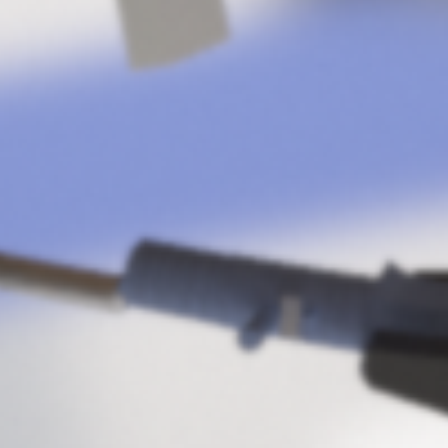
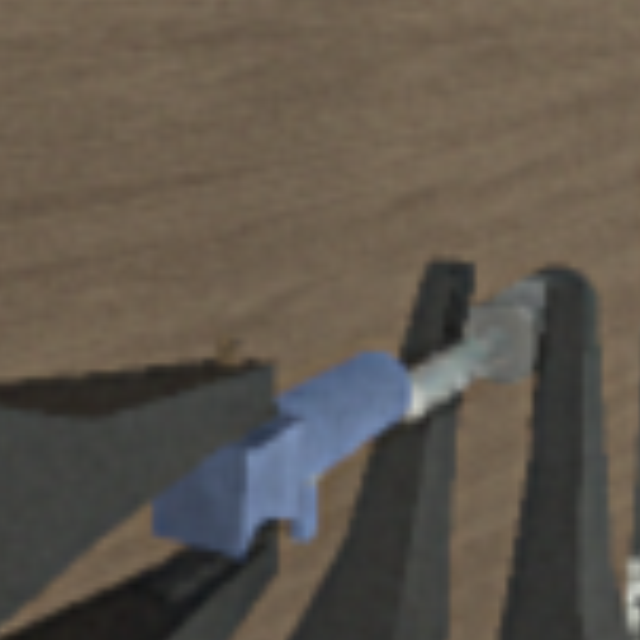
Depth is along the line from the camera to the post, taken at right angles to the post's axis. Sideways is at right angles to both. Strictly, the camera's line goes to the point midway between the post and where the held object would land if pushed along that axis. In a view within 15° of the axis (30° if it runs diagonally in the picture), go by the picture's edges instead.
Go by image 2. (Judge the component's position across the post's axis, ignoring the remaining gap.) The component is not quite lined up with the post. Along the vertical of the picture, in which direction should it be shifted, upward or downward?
Downward
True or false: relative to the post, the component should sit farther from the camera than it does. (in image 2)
False
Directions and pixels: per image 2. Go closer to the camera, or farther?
Closer.
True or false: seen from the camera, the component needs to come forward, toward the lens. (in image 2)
True
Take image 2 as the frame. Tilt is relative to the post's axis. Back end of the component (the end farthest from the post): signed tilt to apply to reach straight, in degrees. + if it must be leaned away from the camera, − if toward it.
2°
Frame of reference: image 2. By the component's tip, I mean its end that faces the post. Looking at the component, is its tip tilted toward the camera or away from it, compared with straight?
away
